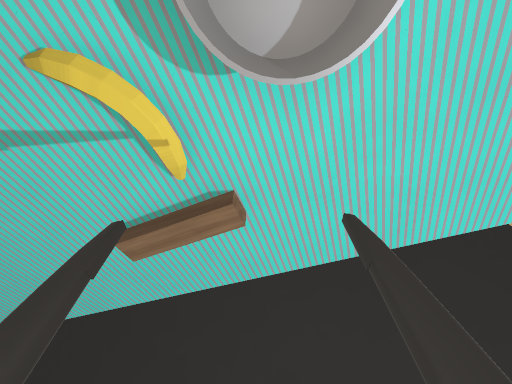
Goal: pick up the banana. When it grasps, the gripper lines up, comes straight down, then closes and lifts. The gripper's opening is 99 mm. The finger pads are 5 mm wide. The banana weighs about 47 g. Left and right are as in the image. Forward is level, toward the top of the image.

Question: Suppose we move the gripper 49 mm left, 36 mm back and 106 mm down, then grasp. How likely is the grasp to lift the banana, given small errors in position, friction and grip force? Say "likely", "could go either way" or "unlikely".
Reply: unlikely

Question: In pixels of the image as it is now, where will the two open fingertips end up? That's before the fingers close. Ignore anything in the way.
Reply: (138, 175) and (243, 172)

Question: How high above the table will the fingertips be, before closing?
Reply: 12 mm

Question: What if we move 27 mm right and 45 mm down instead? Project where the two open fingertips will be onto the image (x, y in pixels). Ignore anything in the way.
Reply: (202, 173) and (360, 168)

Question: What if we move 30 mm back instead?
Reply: (145, 265) and (330, 259)
